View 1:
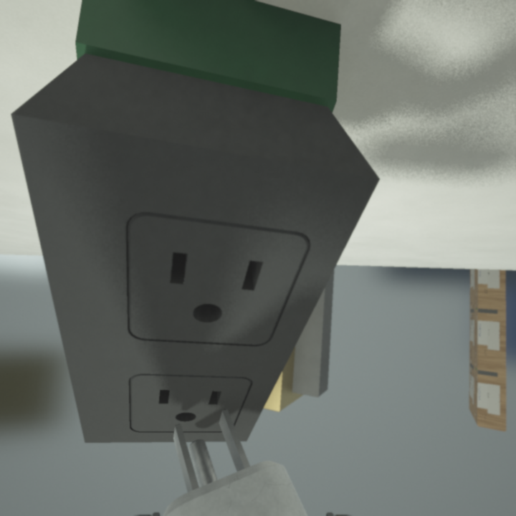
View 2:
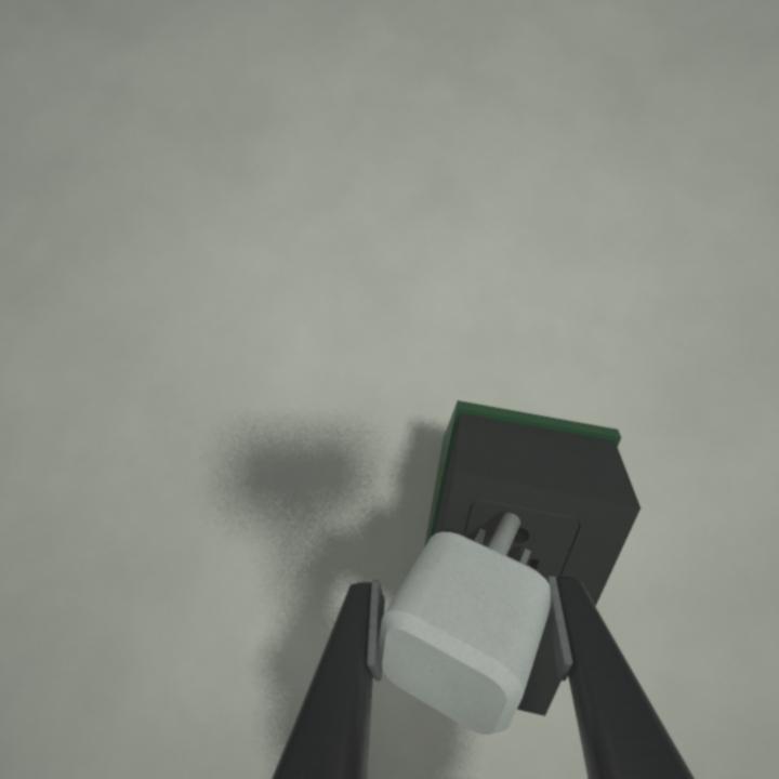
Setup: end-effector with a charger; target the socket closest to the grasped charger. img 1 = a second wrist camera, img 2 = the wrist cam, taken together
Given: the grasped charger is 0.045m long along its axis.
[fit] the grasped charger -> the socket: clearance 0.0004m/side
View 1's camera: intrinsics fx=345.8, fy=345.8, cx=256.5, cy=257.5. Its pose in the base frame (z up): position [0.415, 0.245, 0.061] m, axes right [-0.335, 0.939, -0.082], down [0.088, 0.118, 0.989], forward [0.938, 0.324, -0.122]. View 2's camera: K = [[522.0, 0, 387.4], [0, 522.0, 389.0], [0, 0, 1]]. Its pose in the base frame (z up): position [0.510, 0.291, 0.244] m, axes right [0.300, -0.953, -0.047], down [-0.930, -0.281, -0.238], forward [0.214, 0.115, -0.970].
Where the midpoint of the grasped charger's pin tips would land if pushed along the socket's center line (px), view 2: [506, 526]
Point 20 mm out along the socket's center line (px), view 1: [182, 496]
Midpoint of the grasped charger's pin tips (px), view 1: [198, 432]
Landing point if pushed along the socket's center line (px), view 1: [198, 421]
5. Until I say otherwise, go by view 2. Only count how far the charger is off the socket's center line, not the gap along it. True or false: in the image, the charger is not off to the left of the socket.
False
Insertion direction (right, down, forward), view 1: [-0.09, -0.66, 0.74]
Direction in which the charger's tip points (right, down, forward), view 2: [0.48, -0.47, 0.74]
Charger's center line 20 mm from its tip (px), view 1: [224, 512]
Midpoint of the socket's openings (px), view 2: [513, 550]
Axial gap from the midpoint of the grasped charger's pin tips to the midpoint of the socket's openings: 3.0 mm
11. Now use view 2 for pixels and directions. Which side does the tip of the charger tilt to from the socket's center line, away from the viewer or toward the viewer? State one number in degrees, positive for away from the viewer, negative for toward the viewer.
-1
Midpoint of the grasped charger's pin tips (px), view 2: [507, 533]
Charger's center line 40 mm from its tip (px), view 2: [449, 661]
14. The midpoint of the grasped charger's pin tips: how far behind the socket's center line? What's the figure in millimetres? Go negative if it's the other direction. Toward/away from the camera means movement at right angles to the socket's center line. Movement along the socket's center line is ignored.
-9.0
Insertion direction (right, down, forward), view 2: [0.16, -0.47, 0.87]
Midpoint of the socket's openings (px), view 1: [187, 407]
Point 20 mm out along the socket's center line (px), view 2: [517, 610]
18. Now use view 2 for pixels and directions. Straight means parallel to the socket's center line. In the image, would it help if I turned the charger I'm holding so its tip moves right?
No
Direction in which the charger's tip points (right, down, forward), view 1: [-0.42, -0.59, 0.69]
